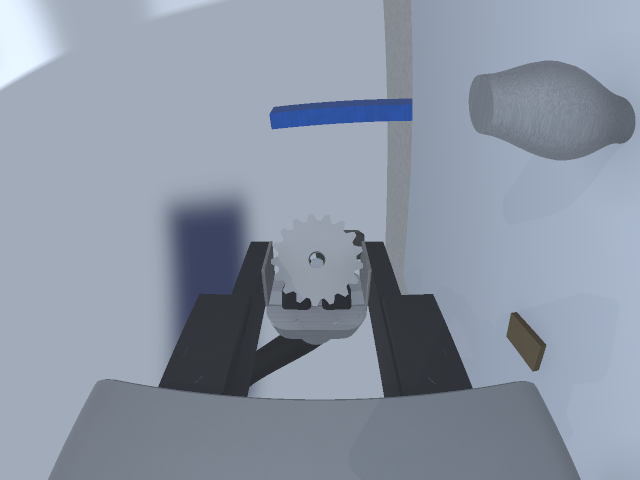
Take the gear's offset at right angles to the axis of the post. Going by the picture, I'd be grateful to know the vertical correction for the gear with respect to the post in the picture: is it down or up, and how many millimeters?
Down, 1.6 mm
